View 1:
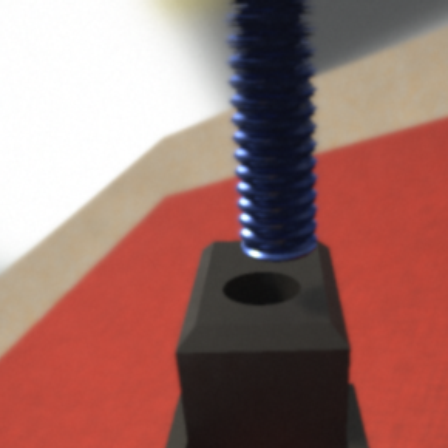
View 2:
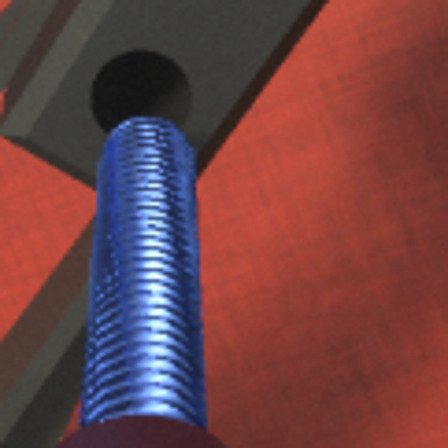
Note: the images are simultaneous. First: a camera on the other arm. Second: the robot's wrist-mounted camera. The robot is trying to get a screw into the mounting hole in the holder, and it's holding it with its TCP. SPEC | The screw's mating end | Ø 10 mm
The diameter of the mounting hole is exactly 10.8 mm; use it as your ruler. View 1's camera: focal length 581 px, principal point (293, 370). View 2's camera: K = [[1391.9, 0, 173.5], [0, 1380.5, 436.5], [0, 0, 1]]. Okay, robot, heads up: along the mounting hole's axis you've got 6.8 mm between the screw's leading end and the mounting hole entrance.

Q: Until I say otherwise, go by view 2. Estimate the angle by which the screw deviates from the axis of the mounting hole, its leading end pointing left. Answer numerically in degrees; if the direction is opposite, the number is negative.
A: -1

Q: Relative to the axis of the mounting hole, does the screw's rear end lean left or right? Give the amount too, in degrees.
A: Left, 1 degree

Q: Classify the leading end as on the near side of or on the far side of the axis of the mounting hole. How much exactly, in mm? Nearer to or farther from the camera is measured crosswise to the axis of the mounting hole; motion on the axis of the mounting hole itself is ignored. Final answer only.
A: Far side, 3.7 mm

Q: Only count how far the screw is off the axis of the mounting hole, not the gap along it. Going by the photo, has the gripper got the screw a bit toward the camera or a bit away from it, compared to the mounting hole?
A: A bit away from the camera, 3.7 mm.
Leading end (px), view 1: (279, 247)
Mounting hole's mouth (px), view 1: (261, 287)
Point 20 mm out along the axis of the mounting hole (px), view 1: (255, 134)
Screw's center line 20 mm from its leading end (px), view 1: (272, 72)
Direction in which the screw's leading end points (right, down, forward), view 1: [0.02, 0.83, 0.56]
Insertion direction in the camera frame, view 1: [0.01, 0.83, 0.55]
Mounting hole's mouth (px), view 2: (141, 99)
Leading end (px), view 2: (147, 158)
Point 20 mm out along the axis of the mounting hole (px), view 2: (143, 180)
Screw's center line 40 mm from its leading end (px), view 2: (144, 368)
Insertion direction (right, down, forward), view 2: [-0.03, -0.59, 0.81]
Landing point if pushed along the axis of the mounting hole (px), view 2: (146, 132)
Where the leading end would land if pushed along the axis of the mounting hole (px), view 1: (280, 296)

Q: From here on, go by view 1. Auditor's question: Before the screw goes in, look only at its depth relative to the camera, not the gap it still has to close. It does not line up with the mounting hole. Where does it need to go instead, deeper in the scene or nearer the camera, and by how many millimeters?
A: Deeper in the scene, 2.9 mm

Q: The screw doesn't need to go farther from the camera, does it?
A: Yes, it does.
